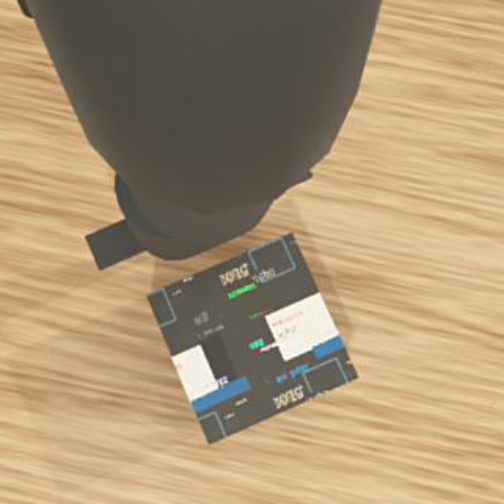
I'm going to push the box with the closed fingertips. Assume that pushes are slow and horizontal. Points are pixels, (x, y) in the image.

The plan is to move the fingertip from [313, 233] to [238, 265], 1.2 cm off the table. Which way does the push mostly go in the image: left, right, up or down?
left

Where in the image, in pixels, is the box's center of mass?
[247, 336]

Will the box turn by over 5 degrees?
Yes
